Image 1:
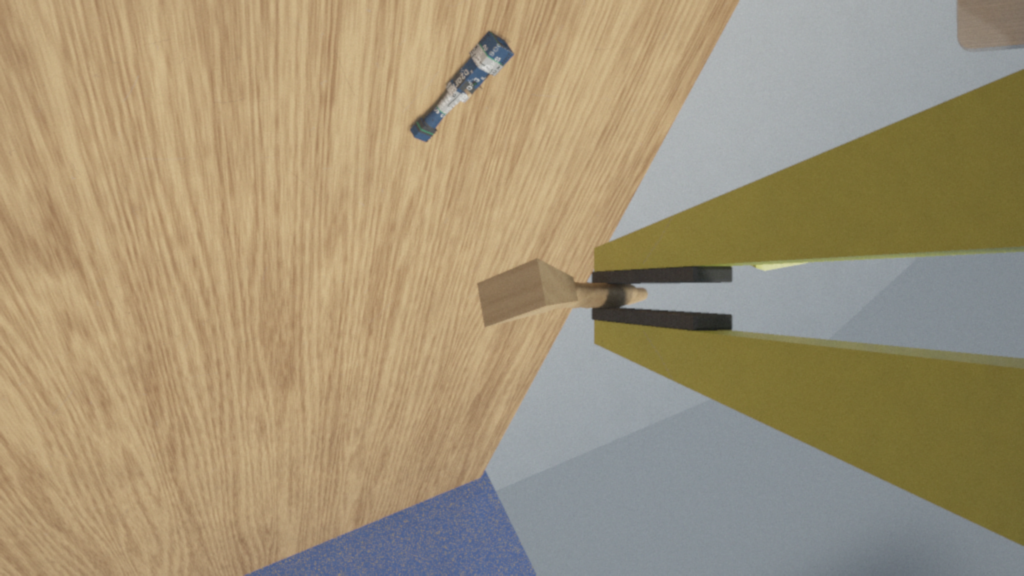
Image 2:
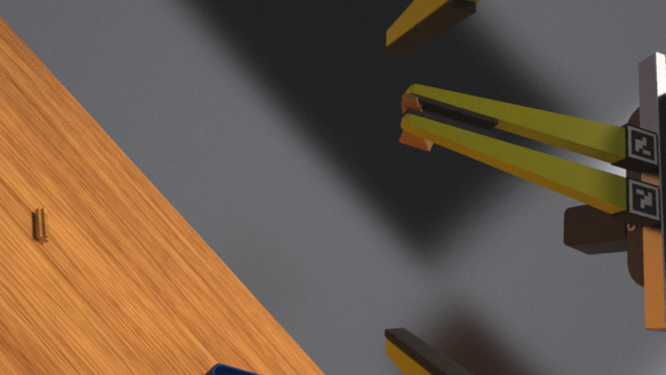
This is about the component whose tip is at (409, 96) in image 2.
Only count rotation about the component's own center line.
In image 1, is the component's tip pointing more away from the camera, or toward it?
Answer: away
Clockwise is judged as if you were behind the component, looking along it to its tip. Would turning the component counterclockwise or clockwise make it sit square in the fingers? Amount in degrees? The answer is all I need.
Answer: 16° clockwise
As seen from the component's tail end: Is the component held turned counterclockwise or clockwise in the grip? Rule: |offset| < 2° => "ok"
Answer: counterclockwise
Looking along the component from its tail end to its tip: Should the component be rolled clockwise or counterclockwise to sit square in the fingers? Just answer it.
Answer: clockwise
